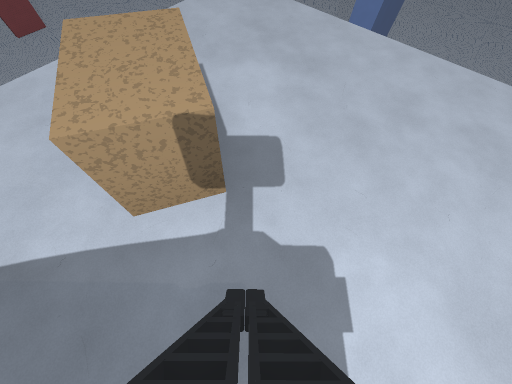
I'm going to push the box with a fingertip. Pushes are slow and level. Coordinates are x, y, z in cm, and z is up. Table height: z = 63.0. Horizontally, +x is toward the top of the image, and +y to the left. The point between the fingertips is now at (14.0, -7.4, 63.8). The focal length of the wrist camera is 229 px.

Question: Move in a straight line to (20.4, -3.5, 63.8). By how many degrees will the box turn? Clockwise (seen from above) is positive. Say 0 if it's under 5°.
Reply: 0

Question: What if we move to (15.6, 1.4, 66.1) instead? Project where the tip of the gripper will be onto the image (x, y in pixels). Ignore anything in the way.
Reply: (32, 246)

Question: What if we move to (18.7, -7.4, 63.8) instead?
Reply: (247, 207)

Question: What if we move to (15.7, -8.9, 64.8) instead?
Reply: (277, 255)
